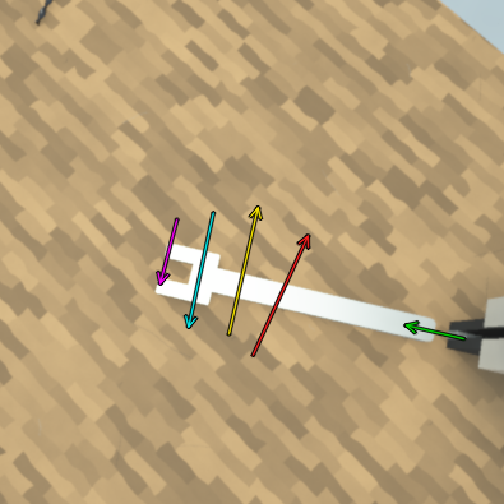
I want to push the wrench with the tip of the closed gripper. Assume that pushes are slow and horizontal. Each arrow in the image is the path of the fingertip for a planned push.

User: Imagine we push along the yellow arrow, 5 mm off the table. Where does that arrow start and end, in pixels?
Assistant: From (228, 334) to (257, 207)

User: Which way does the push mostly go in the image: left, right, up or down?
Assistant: up

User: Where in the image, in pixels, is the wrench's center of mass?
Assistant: (283, 296)

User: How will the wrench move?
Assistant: It slides, and turns clockwise by about 40° (seen from above).
